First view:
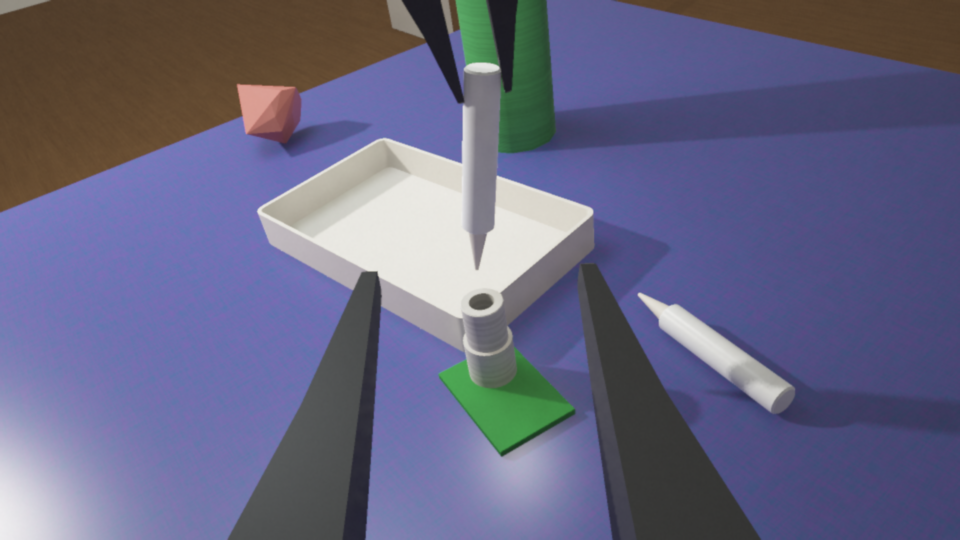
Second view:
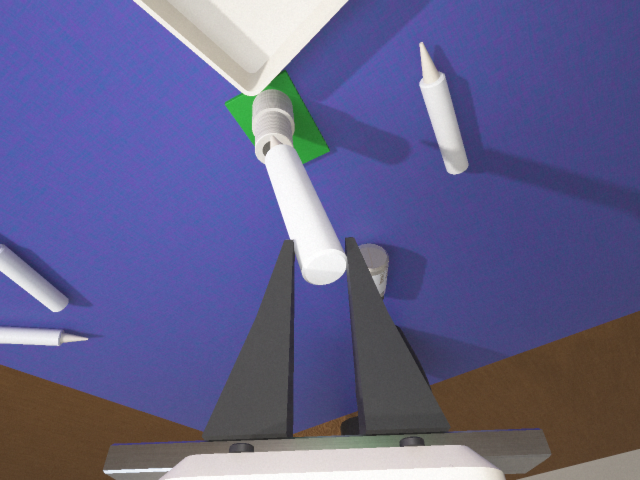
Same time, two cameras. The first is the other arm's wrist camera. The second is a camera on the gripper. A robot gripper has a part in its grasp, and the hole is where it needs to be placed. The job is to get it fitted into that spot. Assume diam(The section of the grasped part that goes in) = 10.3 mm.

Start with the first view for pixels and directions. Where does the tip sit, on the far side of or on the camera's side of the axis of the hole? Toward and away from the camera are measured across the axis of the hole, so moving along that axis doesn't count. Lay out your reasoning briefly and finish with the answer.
The first view: tip at (476, 269), hole at (481, 301)
The second view: tip at (272, 137), hole at (274, 150)
Let g be the gap along the axis, d the offset away from the first view's camera, and s the offset to the right in the first view
s ≈ 0.4 mm
In the first view it looks 16.3 mm out along the axis: 0.76 g + 0.65 d = 16.3
In the second view it looks -6.8 mm out along the axis: 0.54 g - 0.84 d - 0.06 s = -6.8
Solving: g = 9.4 mm, d = 14.1 mm
So: Far side
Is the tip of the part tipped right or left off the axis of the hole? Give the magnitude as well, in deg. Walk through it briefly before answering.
Tip at (476, 269)
50 mm back along its center line: (479, 177)
If it were straight, that would be at (462, 183)
The difference has a component of 17.9 px right
At about 2.17 px/mm, that's 17.9 / 2.17 = 8.2 mm
Its rear end leans asin(8.2 / 50) = 9° that way, so its tip points left
So: Left, 9°
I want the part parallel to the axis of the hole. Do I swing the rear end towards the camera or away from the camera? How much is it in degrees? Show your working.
If it were straight, the part would be seen about 52° from end-on
It's seen about 58° from end-on
Its rear end leans 58 - 52 = 6° away from the camera, so its tip points towards the camera
So: Towards, 6°
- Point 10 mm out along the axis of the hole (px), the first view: (478, 286)
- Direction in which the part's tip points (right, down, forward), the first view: [-0.03, 0.85, 0.53]
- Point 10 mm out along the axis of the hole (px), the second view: (274, 160)
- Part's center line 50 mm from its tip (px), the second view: (293, 188)
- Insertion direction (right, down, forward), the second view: [-0.10, -0.71, 0.70]
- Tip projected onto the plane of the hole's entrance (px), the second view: (272, 127)
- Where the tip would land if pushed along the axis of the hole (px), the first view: (479, 283)
